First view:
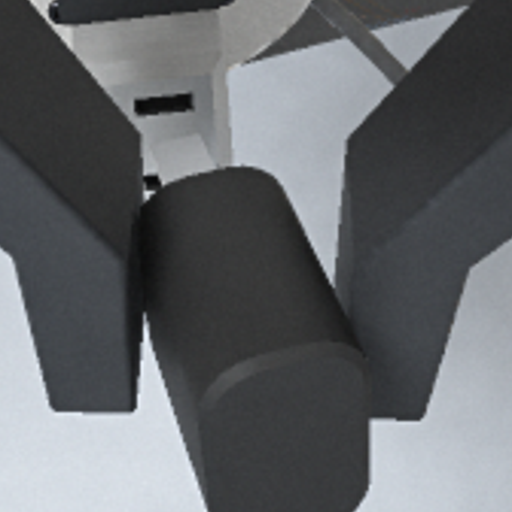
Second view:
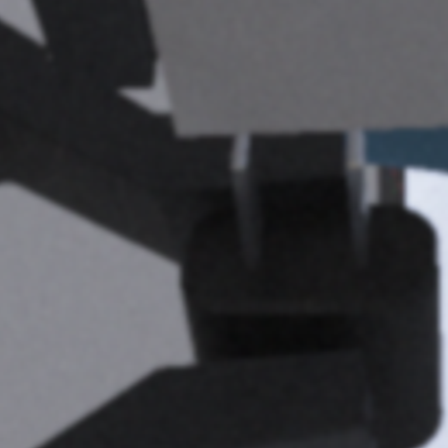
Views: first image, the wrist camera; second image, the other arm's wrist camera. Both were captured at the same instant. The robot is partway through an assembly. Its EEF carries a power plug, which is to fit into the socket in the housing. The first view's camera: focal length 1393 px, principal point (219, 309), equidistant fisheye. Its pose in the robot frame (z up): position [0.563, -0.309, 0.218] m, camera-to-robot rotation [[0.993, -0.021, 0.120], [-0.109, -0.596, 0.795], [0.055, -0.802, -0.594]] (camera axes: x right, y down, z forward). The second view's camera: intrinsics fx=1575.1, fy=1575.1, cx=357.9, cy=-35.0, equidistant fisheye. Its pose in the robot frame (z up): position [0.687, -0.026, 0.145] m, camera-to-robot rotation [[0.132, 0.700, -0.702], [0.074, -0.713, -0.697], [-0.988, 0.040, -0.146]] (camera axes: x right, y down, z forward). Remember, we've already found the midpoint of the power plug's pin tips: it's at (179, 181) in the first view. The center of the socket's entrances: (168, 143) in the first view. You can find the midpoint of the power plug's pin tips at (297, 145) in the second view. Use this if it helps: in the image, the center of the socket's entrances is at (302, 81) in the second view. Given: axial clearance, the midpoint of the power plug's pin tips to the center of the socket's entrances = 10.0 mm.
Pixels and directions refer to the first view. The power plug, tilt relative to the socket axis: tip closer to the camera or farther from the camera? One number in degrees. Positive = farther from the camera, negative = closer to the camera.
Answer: 0
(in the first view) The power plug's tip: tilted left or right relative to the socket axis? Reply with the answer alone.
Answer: Left
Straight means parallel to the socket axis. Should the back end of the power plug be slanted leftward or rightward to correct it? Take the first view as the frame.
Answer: It should be slanted leftward.
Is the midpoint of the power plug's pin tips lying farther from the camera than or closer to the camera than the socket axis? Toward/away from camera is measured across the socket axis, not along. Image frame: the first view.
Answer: Closer
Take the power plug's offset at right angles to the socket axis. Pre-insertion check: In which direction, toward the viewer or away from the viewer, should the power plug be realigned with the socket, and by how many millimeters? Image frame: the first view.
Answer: Away from the viewer, 1.5 mm
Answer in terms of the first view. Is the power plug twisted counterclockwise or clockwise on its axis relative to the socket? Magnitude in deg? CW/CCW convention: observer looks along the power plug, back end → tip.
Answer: Counterclockwise, 1 deg
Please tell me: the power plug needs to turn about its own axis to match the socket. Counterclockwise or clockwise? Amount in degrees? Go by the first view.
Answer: Clockwise, 1 deg
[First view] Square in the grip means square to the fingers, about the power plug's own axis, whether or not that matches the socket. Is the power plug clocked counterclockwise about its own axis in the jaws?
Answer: Yes
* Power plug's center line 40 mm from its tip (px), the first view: (271, 410)
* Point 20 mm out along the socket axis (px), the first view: (180, 244)
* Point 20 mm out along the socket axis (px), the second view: (317, 193)
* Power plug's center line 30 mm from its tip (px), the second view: (316, 324)
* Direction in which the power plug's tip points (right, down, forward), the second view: [-0.05, -0.81, -0.59]
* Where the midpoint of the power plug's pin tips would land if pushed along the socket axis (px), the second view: (288, 87)
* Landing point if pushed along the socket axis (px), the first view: (173, 133)
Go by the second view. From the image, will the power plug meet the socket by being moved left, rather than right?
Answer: No
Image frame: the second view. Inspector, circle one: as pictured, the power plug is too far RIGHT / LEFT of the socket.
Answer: Left
